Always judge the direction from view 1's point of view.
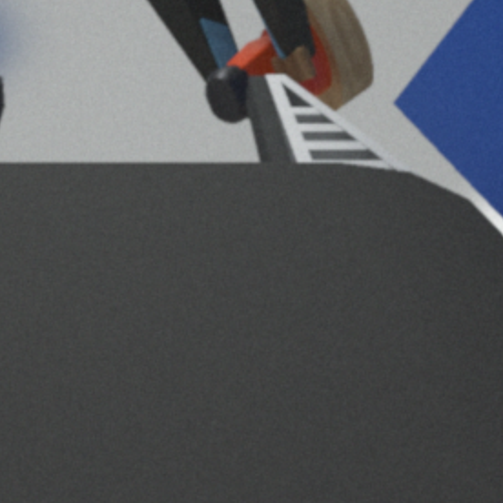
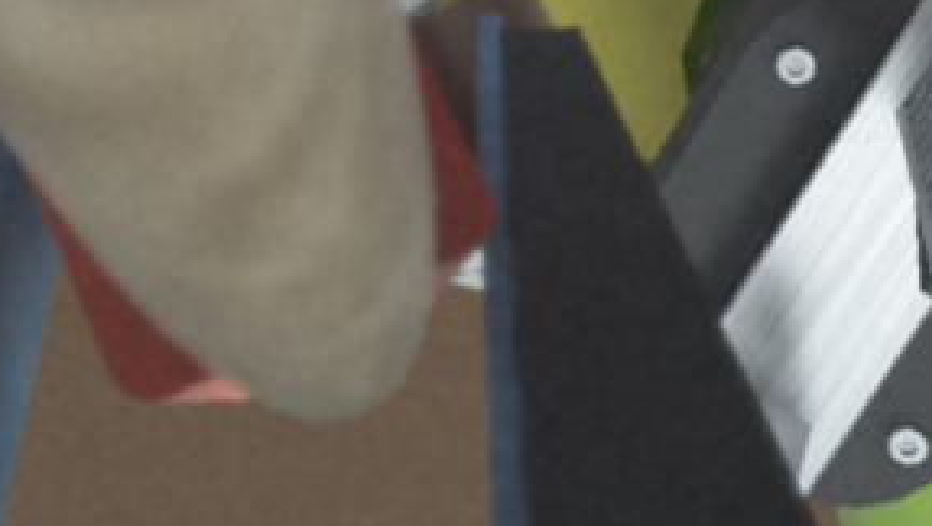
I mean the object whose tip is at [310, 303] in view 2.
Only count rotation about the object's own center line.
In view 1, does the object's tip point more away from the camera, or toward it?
toward
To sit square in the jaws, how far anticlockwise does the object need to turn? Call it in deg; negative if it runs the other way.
24
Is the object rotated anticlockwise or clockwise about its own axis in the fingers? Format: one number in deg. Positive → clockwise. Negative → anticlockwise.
24
